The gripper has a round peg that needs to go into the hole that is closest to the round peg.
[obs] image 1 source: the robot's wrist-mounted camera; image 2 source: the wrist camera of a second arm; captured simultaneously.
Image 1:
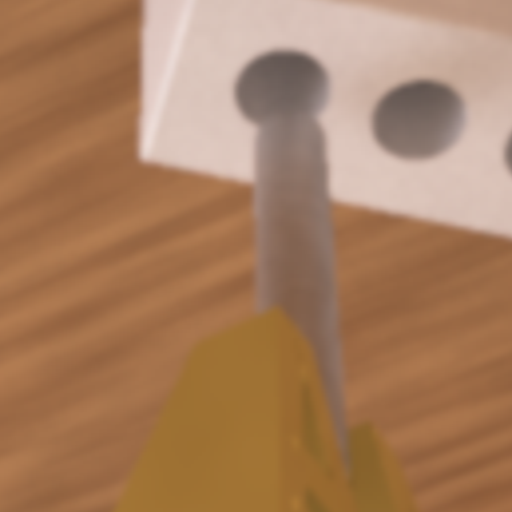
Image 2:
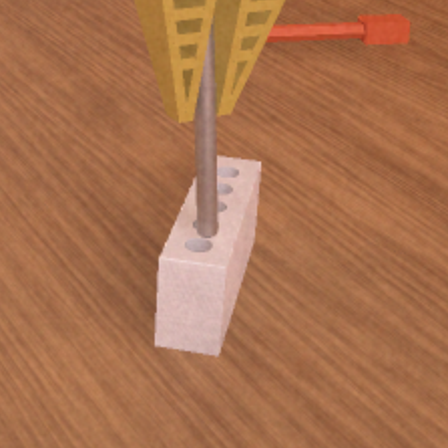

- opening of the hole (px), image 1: (282, 91)
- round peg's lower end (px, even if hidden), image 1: (290, 139)
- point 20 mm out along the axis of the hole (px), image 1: (293, 235)
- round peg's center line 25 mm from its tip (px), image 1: (297, 309)
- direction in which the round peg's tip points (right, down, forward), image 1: [0.04, -0.63, 0.78]
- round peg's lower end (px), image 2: (207, 233)
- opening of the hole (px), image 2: (198, 244)
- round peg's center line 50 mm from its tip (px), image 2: (203, 74)
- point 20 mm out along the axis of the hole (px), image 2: (202, 183)
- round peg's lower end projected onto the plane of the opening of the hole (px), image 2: (206, 244)
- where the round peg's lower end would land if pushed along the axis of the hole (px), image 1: (288, 115)
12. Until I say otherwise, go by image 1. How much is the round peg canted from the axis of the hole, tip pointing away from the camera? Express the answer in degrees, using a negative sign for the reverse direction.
5
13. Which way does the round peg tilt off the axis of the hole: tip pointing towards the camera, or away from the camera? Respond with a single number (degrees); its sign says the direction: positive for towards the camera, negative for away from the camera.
-5
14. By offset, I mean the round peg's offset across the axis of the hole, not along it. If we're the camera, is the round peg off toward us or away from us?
away from us
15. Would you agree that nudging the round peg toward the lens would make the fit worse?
No
